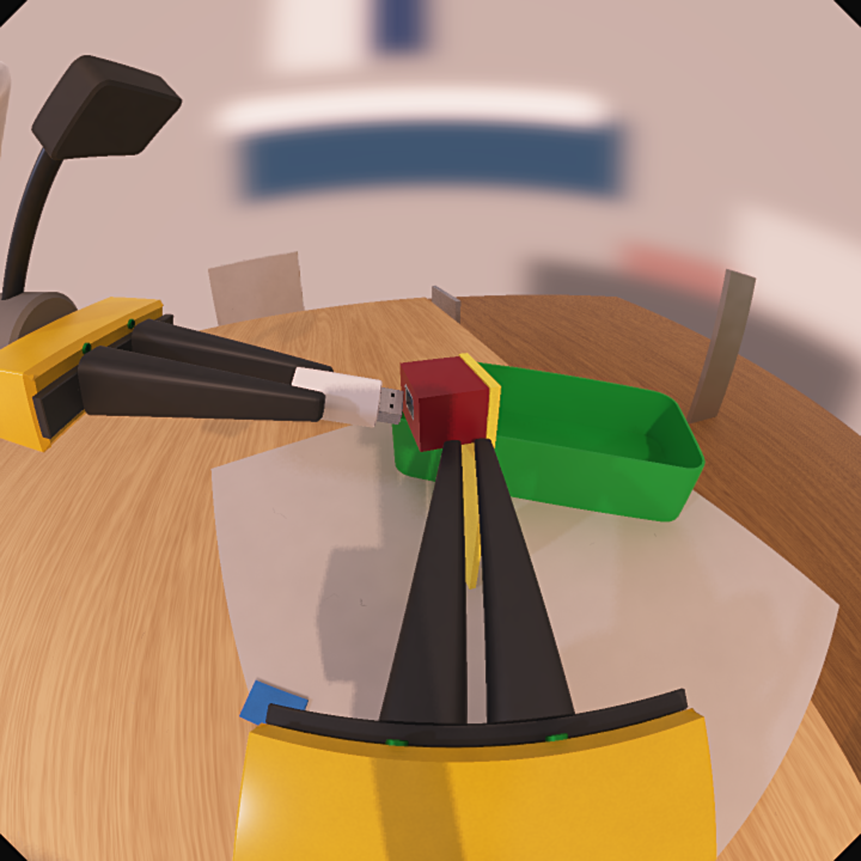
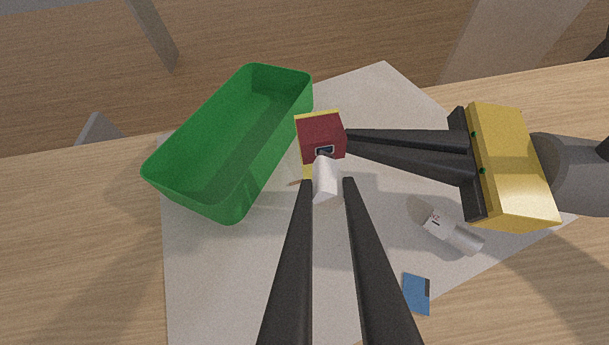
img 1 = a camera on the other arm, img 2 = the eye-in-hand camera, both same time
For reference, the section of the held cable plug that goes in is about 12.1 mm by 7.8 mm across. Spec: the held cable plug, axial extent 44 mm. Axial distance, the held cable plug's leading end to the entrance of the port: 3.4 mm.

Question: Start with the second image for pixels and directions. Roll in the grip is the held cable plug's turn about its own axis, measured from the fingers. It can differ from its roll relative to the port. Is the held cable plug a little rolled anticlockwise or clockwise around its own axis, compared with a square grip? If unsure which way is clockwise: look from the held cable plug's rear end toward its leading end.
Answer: clockwise
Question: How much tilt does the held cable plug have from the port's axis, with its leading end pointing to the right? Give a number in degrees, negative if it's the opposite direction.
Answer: 7
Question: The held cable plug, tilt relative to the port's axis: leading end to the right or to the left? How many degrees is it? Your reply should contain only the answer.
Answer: 7° right
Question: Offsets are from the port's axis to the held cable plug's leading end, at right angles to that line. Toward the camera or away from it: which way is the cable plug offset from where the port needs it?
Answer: Away
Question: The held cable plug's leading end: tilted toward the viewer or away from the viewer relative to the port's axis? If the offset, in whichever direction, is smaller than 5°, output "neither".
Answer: away
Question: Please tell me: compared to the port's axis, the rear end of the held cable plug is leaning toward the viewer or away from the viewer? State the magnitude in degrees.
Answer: 16° toward
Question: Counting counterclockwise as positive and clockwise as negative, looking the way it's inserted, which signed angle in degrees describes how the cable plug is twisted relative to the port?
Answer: -27°
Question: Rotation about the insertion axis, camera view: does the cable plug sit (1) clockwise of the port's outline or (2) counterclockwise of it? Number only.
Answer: 1
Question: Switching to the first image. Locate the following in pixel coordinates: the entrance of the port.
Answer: (409, 401)
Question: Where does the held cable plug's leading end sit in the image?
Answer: (401, 407)
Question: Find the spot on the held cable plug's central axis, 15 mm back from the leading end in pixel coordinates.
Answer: (364, 401)
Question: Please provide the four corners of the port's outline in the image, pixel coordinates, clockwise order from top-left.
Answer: (405, 386), (412, 399), (413, 417), (406, 403)
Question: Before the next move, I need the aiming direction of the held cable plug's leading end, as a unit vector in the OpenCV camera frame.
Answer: [0.96, 0.15, 0.22]
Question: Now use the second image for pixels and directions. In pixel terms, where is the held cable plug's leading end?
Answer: (325, 155)
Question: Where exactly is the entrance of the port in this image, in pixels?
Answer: (324, 150)
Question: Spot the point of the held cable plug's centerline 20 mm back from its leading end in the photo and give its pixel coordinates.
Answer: (326, 173)
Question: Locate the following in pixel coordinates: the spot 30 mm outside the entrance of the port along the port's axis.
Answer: (333, 184)
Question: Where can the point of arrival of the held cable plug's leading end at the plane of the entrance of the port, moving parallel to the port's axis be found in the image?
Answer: (324, 152)
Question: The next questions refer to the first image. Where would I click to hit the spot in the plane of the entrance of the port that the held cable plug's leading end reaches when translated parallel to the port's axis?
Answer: (409, 406)
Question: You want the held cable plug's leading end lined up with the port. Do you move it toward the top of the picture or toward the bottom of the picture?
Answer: up
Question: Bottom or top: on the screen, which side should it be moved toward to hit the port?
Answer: top
